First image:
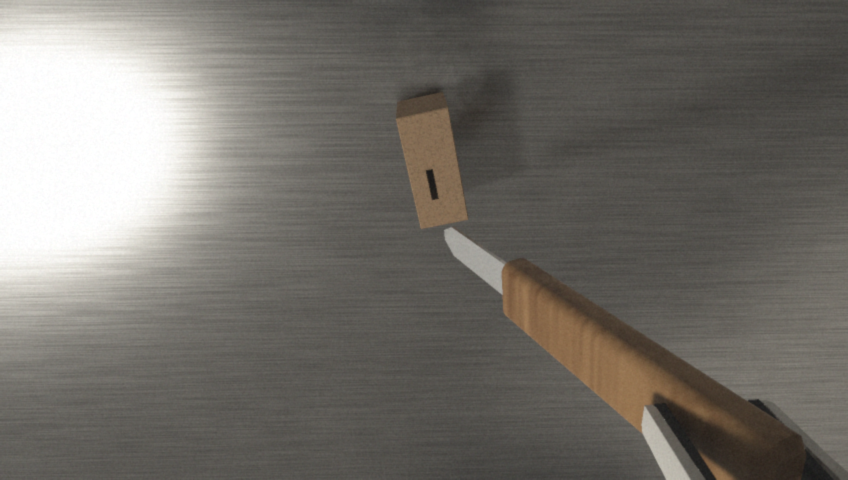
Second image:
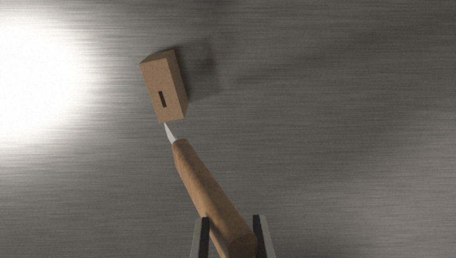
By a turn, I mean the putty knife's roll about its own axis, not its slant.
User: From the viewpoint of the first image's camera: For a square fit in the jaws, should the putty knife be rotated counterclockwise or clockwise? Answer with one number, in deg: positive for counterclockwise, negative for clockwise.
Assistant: -4
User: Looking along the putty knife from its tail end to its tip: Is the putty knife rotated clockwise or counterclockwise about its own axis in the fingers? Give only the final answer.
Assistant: counterclockwise
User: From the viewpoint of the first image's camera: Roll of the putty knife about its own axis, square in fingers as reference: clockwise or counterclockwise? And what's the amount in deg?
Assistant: counterclockwise, 4 degrees
